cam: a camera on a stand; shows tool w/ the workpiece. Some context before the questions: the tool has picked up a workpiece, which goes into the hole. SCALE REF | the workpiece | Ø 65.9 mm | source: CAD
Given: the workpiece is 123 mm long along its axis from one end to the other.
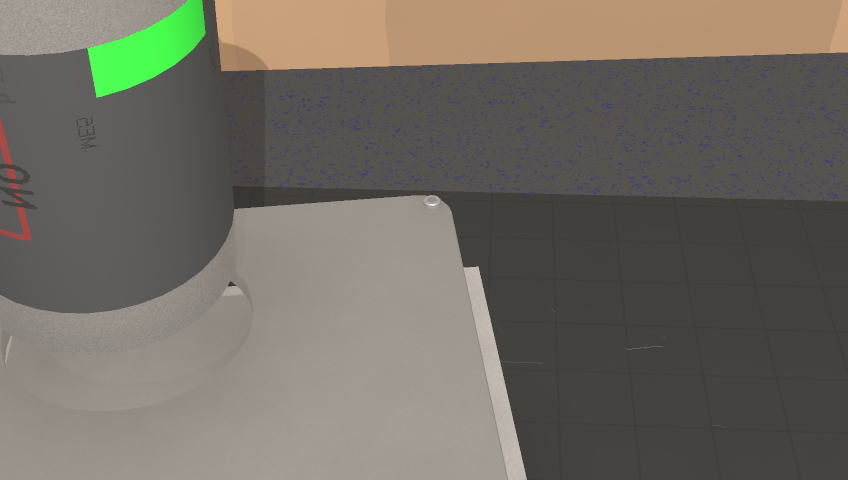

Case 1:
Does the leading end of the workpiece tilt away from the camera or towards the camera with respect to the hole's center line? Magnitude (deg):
8° away
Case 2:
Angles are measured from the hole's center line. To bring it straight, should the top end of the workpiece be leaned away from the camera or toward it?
Lean it 8 degrees away from the camera.
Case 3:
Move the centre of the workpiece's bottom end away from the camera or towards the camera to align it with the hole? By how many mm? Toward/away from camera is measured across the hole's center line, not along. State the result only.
1.9 mm away
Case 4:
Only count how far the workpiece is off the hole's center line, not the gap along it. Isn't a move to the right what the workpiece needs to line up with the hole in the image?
Yes
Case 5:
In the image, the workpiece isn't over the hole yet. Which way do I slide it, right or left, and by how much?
Right, 1.6 mm
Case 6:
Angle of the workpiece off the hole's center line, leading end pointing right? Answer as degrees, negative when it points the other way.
-1
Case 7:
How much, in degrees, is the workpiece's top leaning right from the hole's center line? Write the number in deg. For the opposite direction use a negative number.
1
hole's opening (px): [128, 321]
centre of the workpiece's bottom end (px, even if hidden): [109, 261]
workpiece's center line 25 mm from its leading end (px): [94, 189]
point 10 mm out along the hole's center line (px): [122, 293]
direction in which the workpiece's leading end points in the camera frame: [-0.04, 0.71, 0.70]
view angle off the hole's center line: 50°
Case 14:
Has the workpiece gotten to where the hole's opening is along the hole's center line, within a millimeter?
no
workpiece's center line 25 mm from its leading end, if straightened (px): [91, 181]
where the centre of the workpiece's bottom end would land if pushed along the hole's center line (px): [124, 327]
